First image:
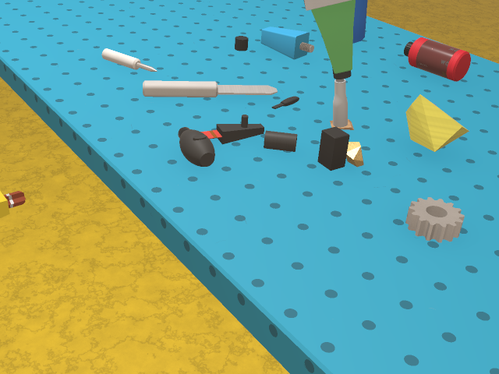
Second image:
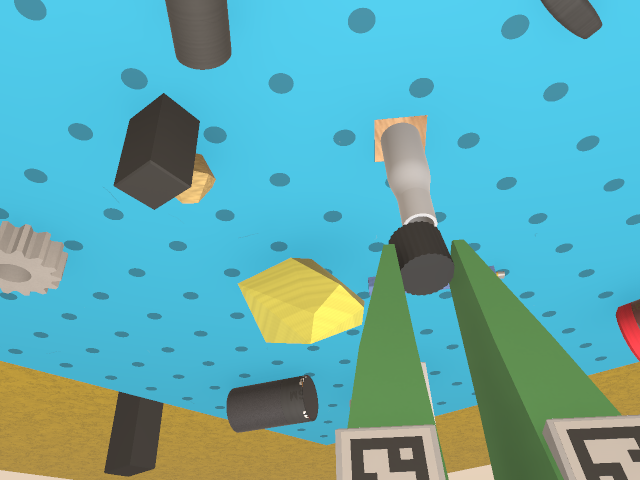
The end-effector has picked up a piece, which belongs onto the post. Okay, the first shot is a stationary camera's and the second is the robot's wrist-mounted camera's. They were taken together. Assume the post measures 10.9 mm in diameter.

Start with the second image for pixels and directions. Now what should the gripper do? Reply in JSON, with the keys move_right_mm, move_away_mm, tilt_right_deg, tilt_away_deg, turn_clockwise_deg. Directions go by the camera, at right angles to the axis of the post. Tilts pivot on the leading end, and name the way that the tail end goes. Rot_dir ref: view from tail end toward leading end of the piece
{"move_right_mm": 2.8, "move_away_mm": -1.5, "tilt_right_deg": -6, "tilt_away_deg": 5, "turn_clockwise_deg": 0}
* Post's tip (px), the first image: [340, 80]
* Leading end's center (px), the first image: [342, 76]
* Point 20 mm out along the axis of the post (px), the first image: [339, 60]
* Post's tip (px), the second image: [420, 226]
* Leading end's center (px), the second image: [414, 242]
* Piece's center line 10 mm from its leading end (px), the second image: [422, 264]
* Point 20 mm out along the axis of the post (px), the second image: [431, 275]
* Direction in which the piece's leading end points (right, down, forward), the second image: [-0.10, -0.64, 0.76]
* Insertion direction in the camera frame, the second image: [-0.03, -0.72, 0.69]
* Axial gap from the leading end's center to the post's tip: 5 mm
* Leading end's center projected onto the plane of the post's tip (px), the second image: [412, 231]
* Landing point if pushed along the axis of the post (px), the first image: [342, 81]
